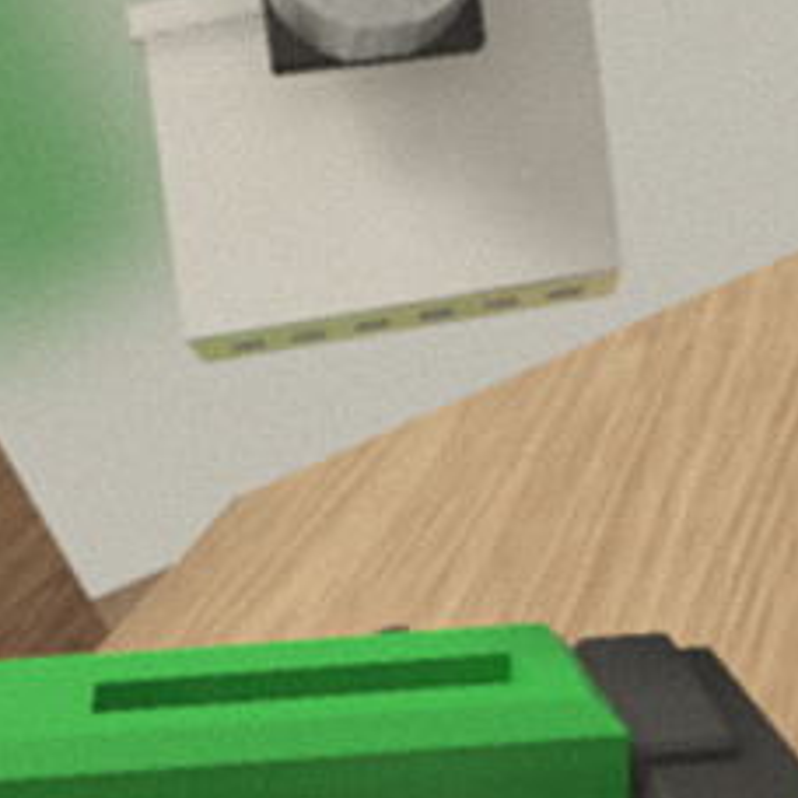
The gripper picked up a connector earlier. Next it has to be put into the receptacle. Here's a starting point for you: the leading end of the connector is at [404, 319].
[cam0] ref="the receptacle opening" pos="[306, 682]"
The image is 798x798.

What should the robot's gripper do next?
Swing the connector's back end 5° to the right and 20° toward the viewer, pivoting on its leading end. Turn it 7° anticlockwise, as seen from its back end. Move the connector 7.5 mm to the left and 7.5 mm toward the viewer. Then slide it straight in.
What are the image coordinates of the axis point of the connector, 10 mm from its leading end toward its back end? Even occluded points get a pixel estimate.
[384, 165]
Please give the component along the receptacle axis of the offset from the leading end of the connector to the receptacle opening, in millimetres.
22.0 mm
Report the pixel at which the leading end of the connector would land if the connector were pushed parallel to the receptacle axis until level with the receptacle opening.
[415, 644]
